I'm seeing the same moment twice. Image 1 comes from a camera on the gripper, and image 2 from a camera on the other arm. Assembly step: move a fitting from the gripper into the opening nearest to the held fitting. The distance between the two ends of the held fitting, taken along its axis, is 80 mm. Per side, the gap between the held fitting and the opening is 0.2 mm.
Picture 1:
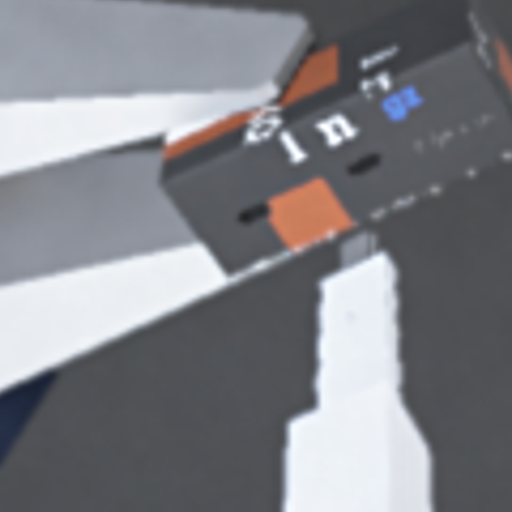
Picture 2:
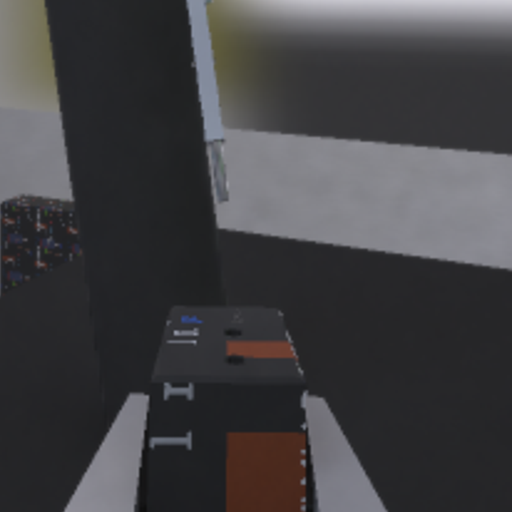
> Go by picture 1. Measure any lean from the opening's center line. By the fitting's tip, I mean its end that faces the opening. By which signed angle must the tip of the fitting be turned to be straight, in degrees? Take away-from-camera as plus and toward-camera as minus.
-10°
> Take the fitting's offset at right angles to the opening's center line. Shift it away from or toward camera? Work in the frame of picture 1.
Away
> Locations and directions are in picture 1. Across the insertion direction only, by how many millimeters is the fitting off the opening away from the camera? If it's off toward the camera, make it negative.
-1.4 mm
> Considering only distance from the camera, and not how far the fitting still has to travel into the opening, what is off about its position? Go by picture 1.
It is too close to the camera
